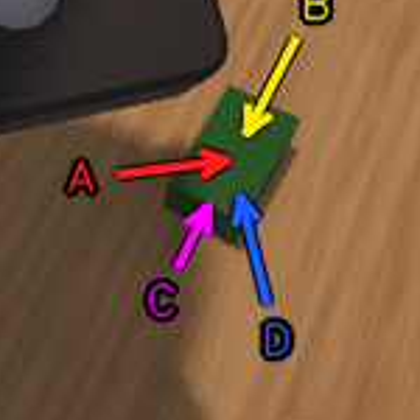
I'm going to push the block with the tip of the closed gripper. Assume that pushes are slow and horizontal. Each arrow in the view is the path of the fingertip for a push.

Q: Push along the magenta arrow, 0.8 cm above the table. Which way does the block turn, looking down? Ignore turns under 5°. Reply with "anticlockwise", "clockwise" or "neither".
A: neither
